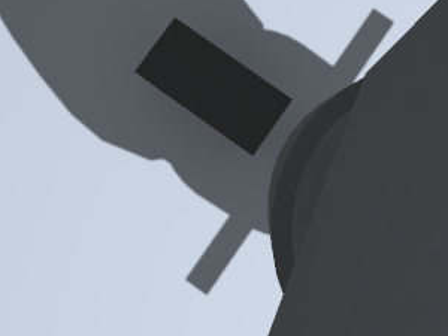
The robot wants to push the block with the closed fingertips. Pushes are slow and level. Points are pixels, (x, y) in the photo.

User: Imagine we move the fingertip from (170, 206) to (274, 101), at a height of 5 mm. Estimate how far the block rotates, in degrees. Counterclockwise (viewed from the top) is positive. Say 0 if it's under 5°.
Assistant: 56
